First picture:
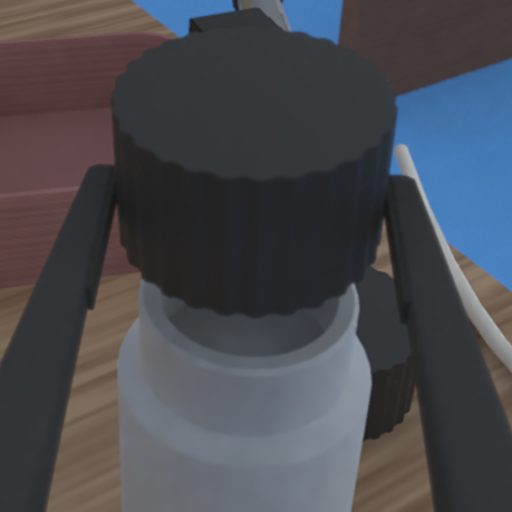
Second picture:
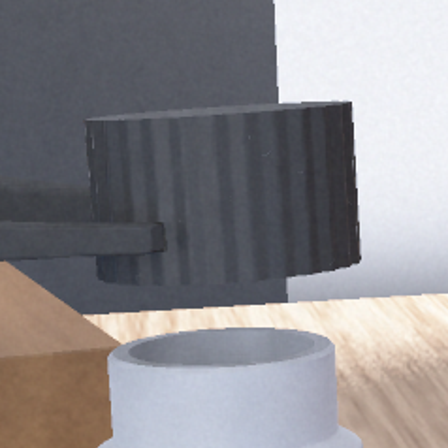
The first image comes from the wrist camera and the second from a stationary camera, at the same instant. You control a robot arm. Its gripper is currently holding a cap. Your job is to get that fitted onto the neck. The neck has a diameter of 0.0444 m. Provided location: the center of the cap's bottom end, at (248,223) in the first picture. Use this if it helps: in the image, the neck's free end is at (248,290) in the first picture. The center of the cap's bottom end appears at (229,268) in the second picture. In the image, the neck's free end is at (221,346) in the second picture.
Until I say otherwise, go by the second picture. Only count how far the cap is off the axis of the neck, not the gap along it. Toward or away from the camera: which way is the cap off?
Toward the camera

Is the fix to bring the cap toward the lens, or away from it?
Away from the lens, 0.6 mm.

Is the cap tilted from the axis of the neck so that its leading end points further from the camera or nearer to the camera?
nearer

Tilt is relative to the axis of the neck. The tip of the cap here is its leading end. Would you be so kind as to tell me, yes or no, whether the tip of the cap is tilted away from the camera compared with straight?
No

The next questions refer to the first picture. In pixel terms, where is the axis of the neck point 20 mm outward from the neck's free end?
(253,211)

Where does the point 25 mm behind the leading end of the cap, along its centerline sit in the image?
(252,116)

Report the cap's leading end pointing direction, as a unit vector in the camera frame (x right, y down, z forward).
[0.01, 0.84, 0.55]

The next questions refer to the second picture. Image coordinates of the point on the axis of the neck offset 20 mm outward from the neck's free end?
(215,244)

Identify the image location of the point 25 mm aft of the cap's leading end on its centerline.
(219,137)

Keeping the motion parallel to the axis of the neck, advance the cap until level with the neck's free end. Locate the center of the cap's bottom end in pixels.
(233,346)

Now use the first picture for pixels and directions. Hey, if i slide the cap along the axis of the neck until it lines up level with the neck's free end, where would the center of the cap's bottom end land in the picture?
(245,282)

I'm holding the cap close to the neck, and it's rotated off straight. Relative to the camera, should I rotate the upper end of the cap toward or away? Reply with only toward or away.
away
